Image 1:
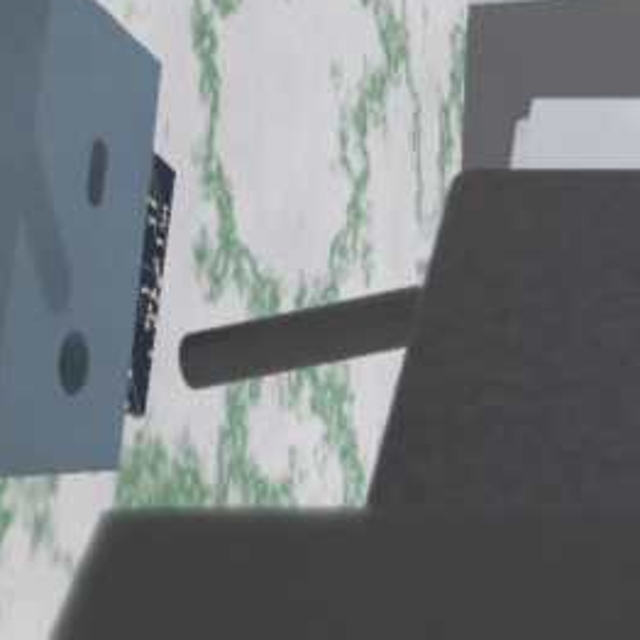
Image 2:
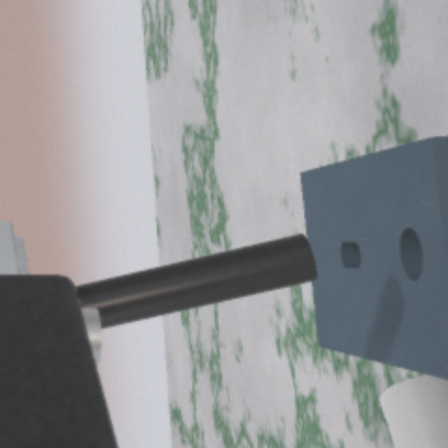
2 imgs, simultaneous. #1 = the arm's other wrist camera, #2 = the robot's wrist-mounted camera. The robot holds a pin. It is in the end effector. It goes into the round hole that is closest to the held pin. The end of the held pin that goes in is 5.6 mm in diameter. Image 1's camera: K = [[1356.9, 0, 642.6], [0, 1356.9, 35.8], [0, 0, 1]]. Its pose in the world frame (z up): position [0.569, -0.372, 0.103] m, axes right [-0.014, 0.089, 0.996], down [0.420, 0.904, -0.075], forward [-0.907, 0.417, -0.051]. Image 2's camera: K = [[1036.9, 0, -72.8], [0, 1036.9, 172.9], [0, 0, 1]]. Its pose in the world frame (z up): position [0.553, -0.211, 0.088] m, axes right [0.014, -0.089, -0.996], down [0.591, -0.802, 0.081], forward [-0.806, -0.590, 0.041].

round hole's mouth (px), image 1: (73, 362)
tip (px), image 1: (193, 361)
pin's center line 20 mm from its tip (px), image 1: (386, 321)
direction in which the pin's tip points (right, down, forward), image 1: [-0.96, 0.22, 0.15]
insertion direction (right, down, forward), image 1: [-1.00, 0.08, 0.05]
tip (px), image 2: (308, 256)
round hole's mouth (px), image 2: (411, 254)
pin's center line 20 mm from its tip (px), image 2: (136, 296)
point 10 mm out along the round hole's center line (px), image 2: (322, 261)
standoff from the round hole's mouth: 11.7 mm
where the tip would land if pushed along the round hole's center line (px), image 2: (412, 249)
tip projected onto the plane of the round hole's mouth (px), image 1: (76, 368)
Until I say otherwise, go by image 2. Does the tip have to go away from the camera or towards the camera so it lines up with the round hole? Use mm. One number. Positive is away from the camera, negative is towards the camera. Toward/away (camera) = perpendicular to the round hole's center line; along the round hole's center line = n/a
0.5
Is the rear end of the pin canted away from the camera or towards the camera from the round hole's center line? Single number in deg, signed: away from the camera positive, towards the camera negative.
5.8
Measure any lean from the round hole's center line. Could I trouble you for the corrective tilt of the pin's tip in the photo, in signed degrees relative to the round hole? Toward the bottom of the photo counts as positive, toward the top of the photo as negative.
+8.8°
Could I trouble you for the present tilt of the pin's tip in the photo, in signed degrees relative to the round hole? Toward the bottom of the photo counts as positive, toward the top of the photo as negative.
-8.8°
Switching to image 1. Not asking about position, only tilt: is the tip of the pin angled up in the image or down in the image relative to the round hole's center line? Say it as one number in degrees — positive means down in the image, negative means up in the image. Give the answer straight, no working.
7.3
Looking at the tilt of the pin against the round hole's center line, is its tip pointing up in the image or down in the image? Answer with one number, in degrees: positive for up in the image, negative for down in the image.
-7.3
